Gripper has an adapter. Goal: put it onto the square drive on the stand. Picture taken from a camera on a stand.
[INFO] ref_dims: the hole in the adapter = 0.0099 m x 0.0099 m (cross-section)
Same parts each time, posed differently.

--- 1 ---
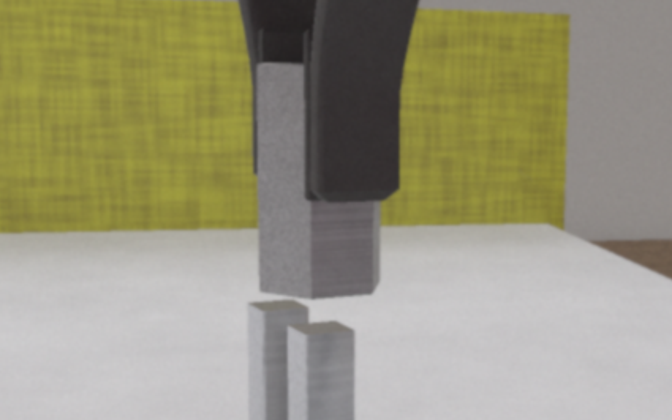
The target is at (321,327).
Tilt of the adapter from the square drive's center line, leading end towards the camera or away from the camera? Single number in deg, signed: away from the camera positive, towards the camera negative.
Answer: 0

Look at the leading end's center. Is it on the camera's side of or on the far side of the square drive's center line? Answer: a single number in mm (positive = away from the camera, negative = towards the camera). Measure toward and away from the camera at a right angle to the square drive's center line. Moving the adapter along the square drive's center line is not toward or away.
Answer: 0.0

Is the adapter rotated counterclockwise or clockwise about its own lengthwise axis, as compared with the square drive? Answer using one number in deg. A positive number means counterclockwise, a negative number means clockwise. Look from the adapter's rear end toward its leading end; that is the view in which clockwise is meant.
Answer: 0

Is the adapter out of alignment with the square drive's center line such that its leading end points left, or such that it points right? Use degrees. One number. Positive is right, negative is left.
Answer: 0

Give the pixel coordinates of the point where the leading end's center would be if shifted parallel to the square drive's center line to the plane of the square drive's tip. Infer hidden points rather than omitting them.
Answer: (321,327)

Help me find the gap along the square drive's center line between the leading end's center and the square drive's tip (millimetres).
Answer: 7.3

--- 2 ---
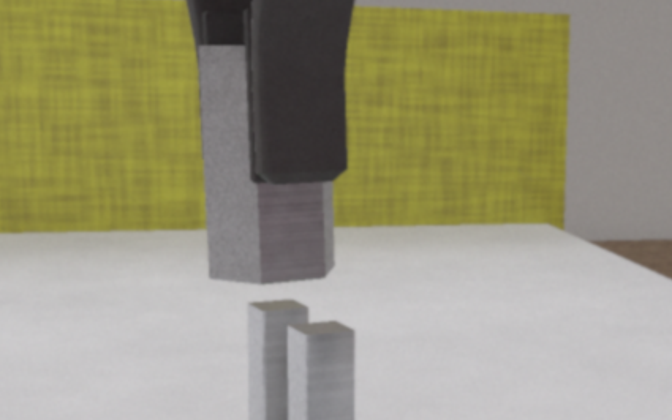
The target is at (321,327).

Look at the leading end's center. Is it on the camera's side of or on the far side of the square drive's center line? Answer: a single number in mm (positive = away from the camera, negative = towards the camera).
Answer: -2.5

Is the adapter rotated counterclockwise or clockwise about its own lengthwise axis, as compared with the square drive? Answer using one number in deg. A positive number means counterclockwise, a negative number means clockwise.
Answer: 0

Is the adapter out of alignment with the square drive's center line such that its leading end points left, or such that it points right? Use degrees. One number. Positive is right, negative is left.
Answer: 2

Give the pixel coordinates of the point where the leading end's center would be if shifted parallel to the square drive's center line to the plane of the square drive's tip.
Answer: (274,331)

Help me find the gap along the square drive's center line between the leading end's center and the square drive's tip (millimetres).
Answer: 10.5

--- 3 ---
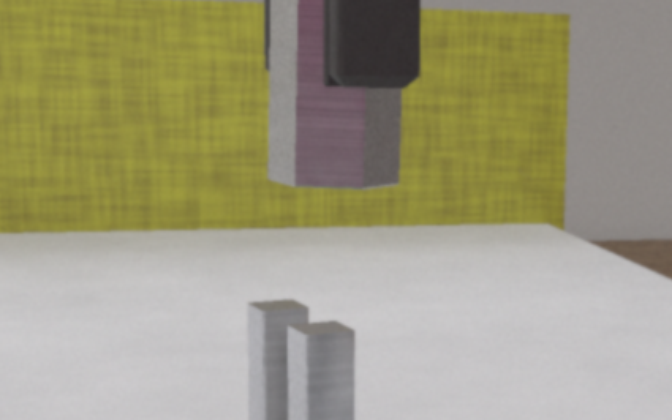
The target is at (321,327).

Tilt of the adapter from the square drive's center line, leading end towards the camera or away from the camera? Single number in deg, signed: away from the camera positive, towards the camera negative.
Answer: 0

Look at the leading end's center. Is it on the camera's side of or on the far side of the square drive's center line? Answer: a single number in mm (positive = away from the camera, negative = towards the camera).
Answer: -0.5

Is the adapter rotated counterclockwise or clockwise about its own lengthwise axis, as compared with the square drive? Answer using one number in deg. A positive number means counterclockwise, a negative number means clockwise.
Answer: -27

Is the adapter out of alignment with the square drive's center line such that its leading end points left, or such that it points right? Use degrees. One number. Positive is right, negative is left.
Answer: -1

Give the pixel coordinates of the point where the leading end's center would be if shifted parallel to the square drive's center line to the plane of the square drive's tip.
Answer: (334,328)

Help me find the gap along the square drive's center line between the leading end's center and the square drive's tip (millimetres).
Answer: 26.5

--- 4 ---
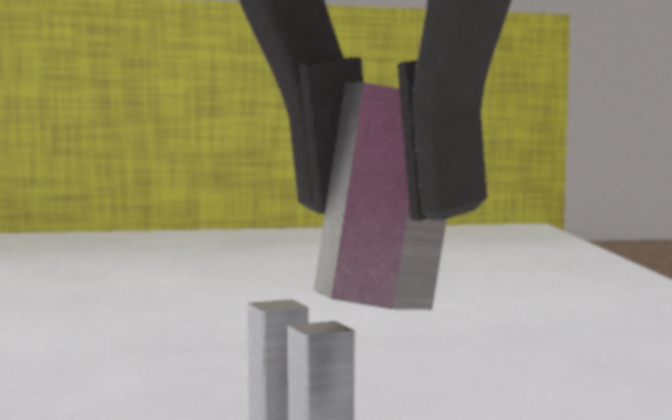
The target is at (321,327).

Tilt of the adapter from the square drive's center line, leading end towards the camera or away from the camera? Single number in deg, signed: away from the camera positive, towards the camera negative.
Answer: -5

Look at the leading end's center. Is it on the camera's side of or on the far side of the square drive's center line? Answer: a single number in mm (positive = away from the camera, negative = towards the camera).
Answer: 9.2

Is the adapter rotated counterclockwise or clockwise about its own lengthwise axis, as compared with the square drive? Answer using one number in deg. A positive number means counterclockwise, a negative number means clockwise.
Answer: 24

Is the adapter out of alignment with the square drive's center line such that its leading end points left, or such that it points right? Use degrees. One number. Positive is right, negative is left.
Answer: -9

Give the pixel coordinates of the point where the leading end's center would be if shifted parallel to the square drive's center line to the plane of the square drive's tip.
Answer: (372,316)

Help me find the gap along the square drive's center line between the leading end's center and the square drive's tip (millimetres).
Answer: 3.0

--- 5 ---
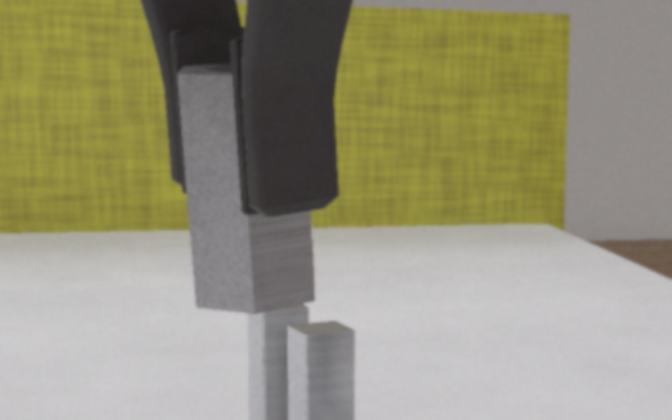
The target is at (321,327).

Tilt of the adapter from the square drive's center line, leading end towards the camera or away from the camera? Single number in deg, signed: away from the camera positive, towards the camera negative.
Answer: 4

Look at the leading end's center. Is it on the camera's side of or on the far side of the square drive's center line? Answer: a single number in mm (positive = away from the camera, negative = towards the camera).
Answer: -4.1

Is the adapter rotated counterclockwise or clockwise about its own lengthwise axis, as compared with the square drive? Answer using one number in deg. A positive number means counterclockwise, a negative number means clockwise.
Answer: 9

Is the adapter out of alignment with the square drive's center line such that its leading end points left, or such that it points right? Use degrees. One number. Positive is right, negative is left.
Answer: 3

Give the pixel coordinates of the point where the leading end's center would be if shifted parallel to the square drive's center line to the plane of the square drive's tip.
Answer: (257,333)

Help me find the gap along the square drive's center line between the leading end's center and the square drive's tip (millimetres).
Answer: 6.7

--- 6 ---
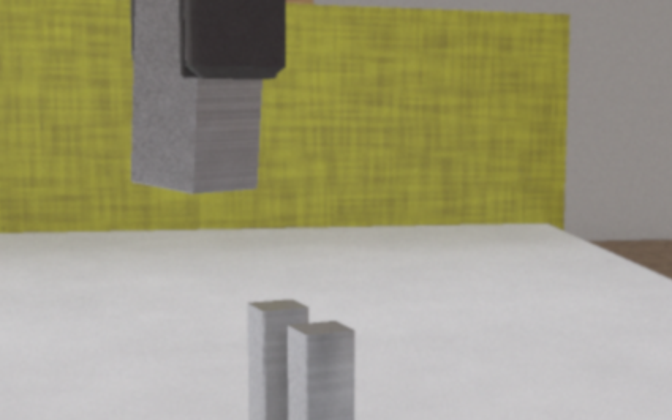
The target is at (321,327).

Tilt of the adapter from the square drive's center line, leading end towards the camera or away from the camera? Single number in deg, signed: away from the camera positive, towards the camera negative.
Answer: 8

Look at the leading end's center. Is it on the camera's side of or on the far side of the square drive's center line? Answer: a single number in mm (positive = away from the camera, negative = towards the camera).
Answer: -7.4

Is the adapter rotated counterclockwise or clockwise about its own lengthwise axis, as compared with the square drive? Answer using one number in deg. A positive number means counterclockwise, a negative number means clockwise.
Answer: 11

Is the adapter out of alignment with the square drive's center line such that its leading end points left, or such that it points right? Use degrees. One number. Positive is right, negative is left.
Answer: -3

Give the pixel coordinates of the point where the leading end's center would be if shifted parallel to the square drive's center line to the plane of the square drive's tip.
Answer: (199,339)

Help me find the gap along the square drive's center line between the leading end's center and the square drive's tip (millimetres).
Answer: 28.0

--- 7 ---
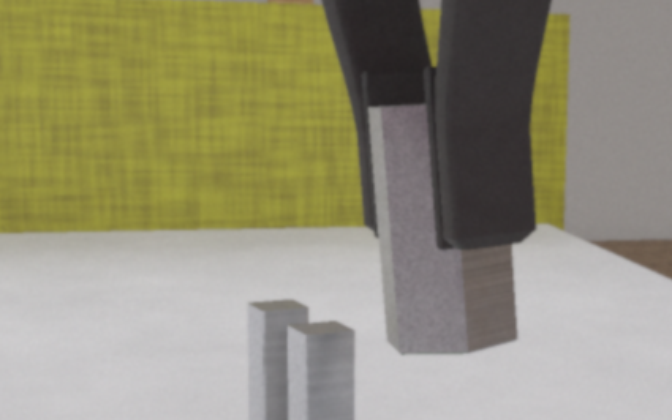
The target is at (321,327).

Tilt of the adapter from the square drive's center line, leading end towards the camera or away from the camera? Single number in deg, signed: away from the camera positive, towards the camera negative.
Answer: -2

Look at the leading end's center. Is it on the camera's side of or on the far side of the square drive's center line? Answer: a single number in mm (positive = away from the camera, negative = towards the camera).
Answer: -20.8

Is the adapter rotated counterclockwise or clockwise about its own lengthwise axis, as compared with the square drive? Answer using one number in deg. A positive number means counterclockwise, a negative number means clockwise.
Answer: 16

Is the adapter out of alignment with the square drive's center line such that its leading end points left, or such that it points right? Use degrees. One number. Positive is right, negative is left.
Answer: 5

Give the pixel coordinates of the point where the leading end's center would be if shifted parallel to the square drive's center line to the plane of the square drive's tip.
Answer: (451,354)

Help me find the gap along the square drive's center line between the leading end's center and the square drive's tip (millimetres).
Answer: 2.1

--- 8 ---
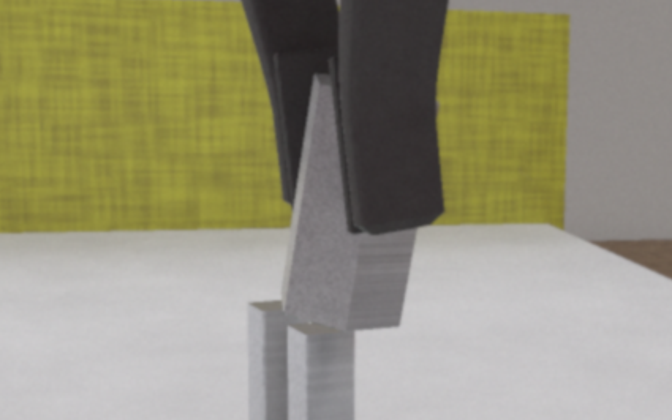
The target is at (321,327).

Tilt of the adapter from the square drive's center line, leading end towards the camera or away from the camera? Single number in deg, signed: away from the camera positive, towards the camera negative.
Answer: 6

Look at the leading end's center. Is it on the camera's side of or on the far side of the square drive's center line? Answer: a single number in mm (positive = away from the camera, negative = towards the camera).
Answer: -7.6

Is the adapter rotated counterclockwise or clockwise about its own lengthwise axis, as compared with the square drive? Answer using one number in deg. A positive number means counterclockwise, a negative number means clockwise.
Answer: 13

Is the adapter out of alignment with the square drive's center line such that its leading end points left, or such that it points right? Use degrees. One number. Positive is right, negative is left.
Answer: -9

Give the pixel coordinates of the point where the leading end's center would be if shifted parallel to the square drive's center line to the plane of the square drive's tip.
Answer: (339,336)

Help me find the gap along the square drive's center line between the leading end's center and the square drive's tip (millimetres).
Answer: 4.6
